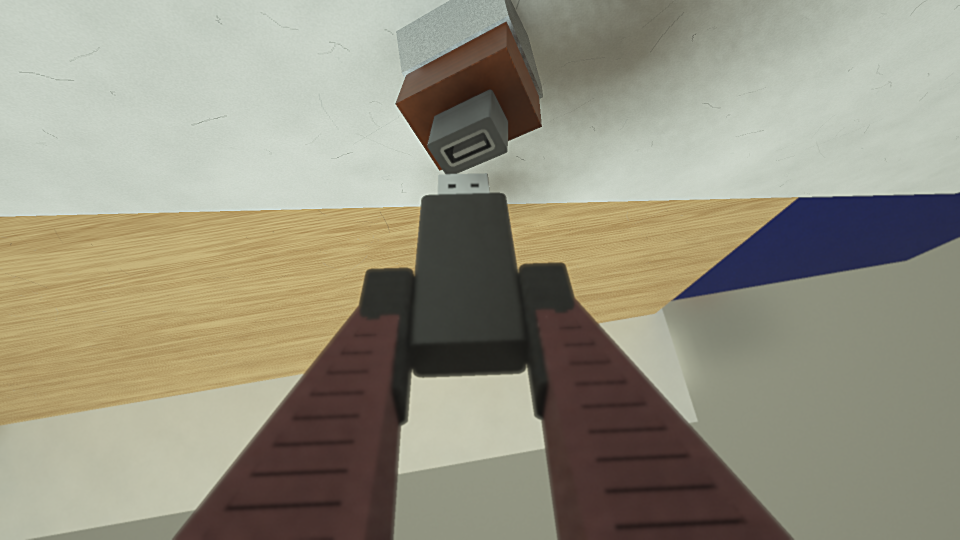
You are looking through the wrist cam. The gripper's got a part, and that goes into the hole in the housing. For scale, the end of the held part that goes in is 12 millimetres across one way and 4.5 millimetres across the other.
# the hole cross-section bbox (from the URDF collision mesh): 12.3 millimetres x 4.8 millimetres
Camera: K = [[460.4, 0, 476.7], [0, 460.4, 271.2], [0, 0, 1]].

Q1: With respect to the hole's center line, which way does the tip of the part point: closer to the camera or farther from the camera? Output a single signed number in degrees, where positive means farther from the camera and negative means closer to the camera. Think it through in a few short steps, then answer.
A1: Tip at [463, 181]
50 mm back along its center line: [468, 341]
If it were straight, that would be at [442, 353]
The difference has a component of 13.0 px closer to the camera
At about 3.51 px/mm, that's 13.0 / 3.51 = 3.7 mm
Its tail end leans asin(3.7 / 50) = 4° that way, so its tip points farther from the camera
So: 4

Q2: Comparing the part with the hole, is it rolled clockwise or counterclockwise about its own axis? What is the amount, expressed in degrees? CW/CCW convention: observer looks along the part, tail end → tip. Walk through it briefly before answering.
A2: Across its tip, its midline runs from [438, 182] to [487, 180]
Matched to the hole, that would run from [441, 191] to [485, 171]
So it's rolled about 27° clockwise
So: Clockwise, 27°

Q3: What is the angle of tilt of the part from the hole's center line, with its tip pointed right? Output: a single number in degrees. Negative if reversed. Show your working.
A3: Tip at [463, 181]
50 mm back along its center line: [468, 341]
If it were straight, that would be at [442, 353]
The difference has a component of 24.3 px right
At about 6.04 px/mm, that's 24.3 / 6.04 = 4.0 mm
Its tail end leans asin(4.0 / 50) = 5° that way, so its tip points left
So: -5

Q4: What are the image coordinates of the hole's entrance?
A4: [467, 148]

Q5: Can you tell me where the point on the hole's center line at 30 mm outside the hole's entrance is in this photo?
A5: [458, 219]

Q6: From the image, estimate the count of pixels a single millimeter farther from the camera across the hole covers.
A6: 3.3

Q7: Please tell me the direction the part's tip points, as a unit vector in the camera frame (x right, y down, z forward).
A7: [-0.04, -0.67, 0.74]

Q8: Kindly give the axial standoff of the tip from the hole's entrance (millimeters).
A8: 15.5 mm

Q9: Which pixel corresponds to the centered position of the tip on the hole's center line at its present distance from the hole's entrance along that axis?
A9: [463, 181]

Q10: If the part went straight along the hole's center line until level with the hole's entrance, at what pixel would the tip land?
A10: [467, 148]
